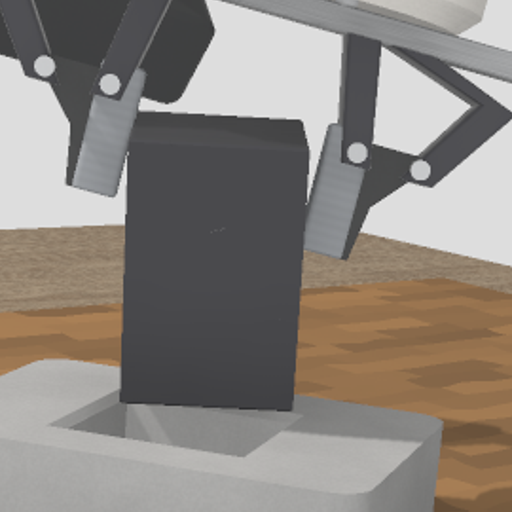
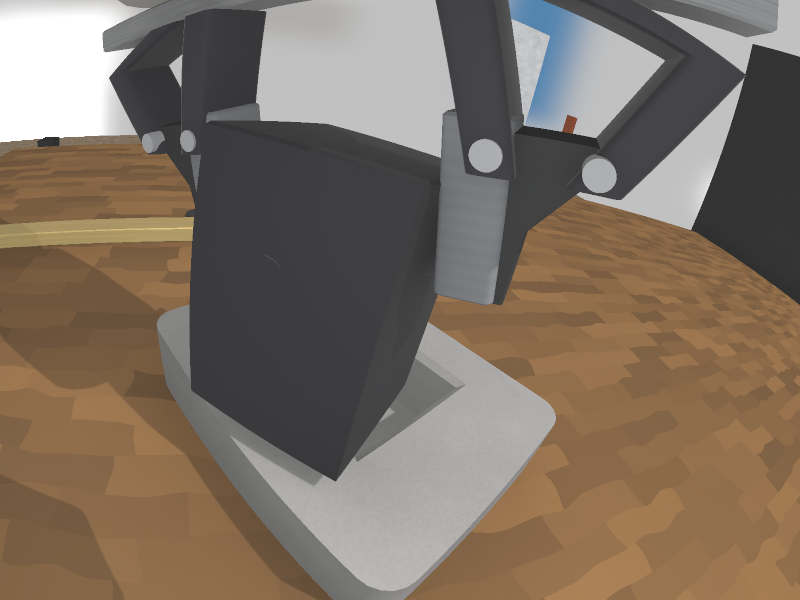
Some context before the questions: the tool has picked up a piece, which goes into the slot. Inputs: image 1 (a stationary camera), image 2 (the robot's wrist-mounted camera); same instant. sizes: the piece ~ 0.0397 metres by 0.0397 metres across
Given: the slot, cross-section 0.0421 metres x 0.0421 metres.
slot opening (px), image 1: [179, 420]
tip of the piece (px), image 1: [206, 383]
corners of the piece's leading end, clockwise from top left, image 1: [129, 356], [284, 364], [289, 411], [122, 403]
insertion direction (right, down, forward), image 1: [-0.09, 0.95, 0.30]
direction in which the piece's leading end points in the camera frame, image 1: [-0.06, 0.93, 0.37]
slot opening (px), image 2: [360, 370]
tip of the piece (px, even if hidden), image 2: [304, 391]
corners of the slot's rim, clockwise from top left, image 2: [258, 353], [362, 313], [457, 383], [357, 452]
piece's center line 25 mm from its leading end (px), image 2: [321, 305]
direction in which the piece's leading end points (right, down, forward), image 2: [-0.27, 0.86, 0.44]
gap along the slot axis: 4.4 mm
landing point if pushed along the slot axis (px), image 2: [303, 403]
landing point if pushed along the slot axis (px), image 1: [205, 401]

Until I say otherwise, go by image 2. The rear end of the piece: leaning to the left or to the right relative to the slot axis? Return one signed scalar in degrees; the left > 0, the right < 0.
-3

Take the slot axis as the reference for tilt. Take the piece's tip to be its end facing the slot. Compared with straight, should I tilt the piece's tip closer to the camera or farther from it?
Farther from the camera.

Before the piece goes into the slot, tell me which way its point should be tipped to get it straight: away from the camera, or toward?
Away

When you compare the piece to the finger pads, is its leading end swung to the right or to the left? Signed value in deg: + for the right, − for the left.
-12

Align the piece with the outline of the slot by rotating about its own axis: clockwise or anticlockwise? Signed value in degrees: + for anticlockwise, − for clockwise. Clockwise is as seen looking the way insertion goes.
-19

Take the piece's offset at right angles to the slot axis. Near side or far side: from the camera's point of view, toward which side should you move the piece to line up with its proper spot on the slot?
Far side

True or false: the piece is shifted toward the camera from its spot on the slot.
True
